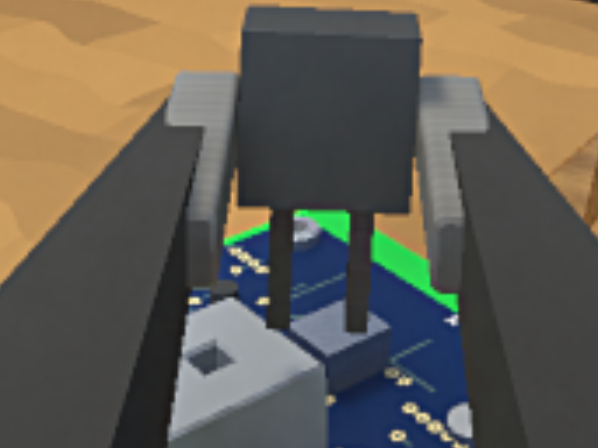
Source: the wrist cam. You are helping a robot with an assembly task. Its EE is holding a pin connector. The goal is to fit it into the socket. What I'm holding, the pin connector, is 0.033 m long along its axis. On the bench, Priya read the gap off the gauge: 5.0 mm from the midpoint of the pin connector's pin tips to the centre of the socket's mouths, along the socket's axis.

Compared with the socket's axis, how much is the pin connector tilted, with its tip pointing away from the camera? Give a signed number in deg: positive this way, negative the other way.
-5.8
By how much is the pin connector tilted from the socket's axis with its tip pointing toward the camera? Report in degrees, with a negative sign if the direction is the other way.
+5.8
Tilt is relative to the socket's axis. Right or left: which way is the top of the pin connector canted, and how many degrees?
Right, 3.6 degrees
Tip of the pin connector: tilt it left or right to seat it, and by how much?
Right by 3.6°
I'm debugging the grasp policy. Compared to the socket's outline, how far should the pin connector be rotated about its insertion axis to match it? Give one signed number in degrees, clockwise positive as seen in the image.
-38.4°
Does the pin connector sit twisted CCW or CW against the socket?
It sits twisted 38.4° CW.
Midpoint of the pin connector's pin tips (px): (316, 326)
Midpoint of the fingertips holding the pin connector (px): (327, 104)
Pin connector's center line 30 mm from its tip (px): (330, 46)
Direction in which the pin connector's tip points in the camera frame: [-0.05, 0.96, 0.27]
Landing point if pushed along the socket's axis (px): (317, 367)
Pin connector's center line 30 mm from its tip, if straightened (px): (313, 57)
